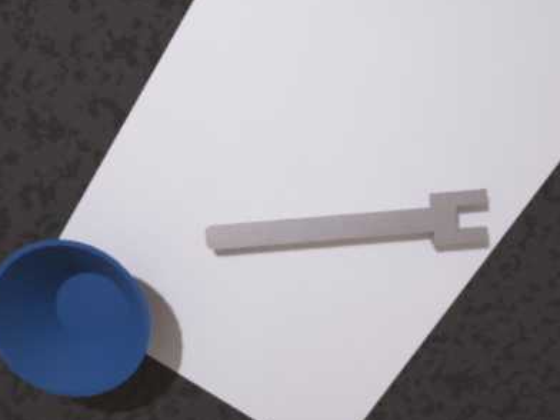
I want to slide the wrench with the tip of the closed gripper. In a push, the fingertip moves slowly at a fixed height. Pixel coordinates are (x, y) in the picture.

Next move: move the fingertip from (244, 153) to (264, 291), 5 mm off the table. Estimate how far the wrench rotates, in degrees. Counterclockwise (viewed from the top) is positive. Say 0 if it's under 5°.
28

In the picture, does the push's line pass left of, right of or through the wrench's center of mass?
Left of it

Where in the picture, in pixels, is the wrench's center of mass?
(358, 225)

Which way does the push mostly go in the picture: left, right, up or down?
down
